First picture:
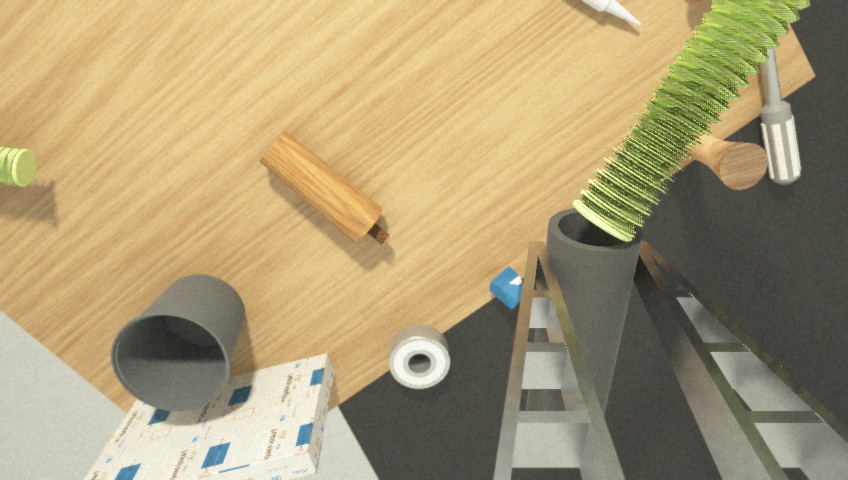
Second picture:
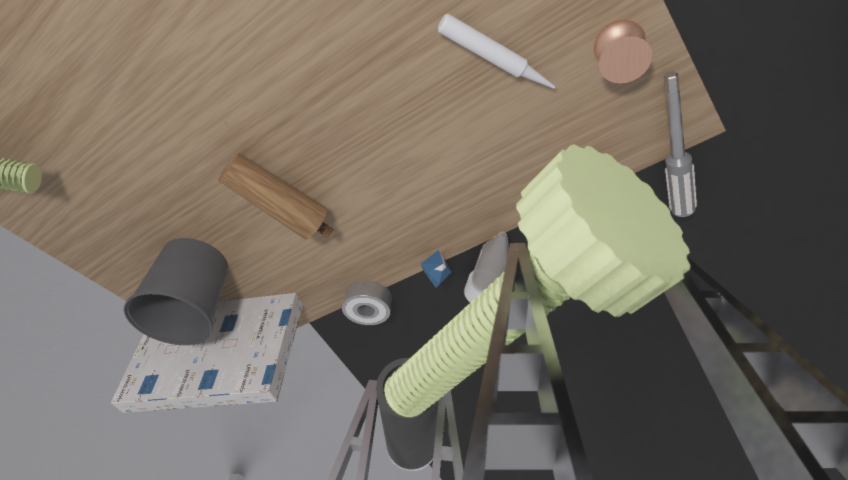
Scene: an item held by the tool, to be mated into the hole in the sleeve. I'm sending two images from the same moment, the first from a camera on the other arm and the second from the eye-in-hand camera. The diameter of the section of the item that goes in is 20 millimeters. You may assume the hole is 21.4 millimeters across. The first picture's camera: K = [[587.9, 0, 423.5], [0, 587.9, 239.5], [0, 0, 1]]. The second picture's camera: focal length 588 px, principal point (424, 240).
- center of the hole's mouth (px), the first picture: (594, 228)
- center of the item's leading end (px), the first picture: (600, 222)
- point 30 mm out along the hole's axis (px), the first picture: (610, 131)
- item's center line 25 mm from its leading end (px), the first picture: (655, 147)
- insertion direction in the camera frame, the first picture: [0.00, 0.87, 0.50]
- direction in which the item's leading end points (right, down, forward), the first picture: [-0.50, 0.81, 0.31]
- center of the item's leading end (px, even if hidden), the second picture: (404, 395)
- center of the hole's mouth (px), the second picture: (407, 386)
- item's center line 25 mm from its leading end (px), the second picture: (435, 368)
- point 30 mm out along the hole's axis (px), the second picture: (405, 356)
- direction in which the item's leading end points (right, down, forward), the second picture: [-0.51, 0.58, 0.64]
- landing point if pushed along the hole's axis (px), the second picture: (404, 399)
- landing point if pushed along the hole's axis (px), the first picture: (597, 237)
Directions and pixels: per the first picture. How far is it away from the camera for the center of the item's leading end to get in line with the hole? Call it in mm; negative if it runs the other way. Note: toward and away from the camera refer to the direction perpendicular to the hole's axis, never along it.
6
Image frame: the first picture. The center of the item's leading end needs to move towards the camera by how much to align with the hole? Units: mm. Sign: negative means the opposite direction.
-6
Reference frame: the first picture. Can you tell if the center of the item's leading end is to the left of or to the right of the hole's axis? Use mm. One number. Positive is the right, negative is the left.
1
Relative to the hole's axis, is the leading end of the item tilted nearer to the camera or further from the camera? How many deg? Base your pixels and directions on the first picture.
19° nearer
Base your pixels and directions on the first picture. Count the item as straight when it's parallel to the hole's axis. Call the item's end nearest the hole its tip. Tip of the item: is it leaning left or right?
Left.
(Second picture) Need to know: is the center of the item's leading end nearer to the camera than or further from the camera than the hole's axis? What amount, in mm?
5 mm nearer
